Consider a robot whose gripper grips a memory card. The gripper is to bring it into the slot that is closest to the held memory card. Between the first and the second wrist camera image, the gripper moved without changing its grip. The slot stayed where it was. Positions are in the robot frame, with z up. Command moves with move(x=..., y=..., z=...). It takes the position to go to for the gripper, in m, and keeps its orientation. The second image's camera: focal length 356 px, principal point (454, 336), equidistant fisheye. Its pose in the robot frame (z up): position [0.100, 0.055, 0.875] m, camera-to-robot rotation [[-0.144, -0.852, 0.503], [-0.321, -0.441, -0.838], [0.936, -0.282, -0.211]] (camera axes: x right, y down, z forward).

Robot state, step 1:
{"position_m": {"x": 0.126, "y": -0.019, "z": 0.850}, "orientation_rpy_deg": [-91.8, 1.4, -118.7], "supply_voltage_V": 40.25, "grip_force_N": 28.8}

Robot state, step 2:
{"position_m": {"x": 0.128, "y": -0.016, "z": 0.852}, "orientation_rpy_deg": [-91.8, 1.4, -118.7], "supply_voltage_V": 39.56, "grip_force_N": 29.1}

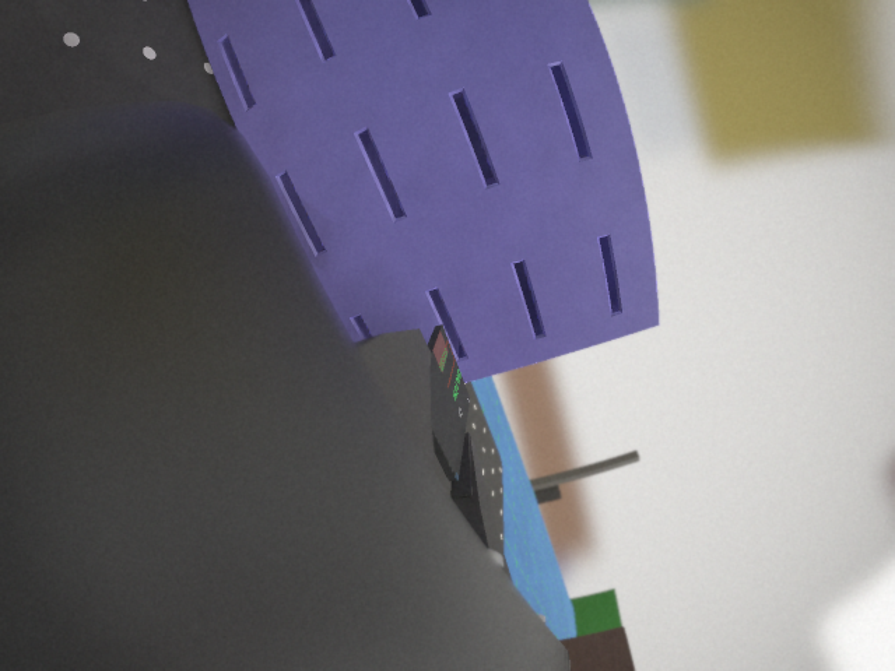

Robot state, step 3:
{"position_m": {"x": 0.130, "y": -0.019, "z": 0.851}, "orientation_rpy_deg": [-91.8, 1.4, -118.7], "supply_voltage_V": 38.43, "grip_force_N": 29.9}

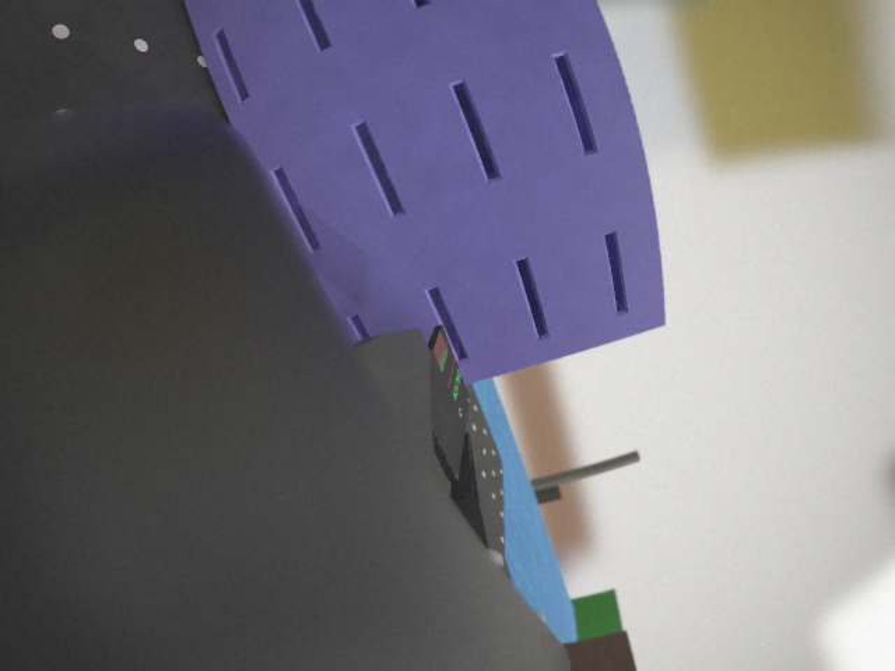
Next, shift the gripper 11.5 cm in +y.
move(x=0.130, y=0.096, z=0.851)
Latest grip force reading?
29.9 N
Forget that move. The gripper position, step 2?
{"x": 0.128, "y": -0.016, "z": 0.852}
